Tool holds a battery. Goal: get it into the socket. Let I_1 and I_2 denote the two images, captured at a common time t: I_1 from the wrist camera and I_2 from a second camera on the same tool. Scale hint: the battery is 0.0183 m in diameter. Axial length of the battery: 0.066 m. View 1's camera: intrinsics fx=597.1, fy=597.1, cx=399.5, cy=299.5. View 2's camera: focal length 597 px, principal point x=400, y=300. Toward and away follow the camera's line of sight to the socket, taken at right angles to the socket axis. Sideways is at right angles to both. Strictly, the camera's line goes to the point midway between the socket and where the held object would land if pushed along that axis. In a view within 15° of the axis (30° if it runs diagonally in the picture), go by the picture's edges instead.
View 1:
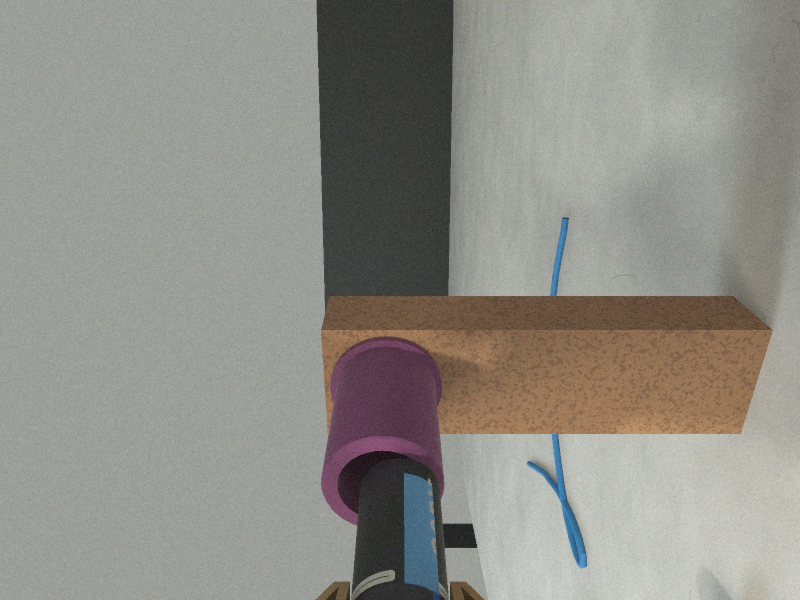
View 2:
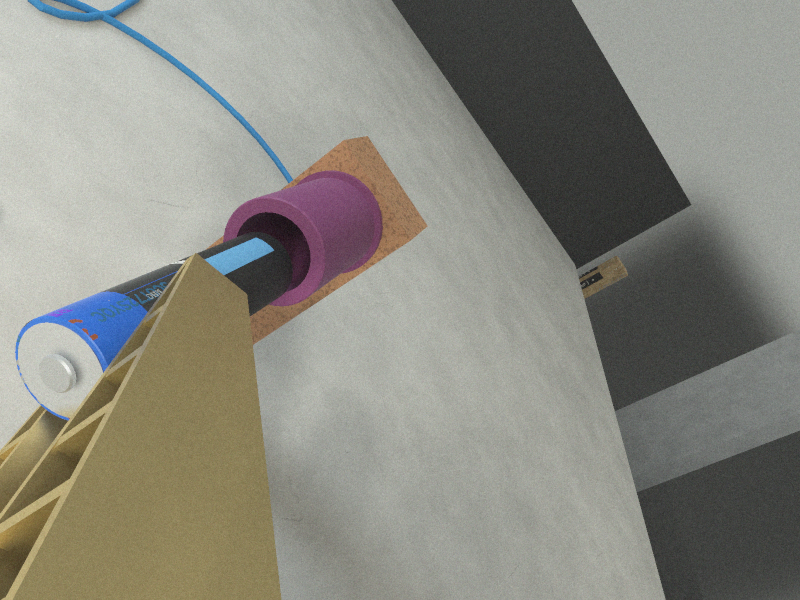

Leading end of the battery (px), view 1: x=400, y=488
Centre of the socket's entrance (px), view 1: x=382, y=486
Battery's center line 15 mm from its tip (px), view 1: x=400, y=540
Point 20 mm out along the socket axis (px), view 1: x=380, y=557
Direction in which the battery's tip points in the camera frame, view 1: [0.00, -0.44, 0.90]
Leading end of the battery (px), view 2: x=260, y=266
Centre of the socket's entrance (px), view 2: x=272, y=253
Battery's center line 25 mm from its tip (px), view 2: x=205, y=295
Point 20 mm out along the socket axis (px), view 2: x=230, y=274
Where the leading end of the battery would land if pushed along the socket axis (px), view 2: x=264, y=264
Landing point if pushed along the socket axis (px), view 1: x=400, y=482

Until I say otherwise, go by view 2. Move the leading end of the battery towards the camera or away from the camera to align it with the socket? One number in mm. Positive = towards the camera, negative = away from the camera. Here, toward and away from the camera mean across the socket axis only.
+4

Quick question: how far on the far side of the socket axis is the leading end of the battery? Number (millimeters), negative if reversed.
+4

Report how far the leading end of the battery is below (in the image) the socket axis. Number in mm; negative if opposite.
+2

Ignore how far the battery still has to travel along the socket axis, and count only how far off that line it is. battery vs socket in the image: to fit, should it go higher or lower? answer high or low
high
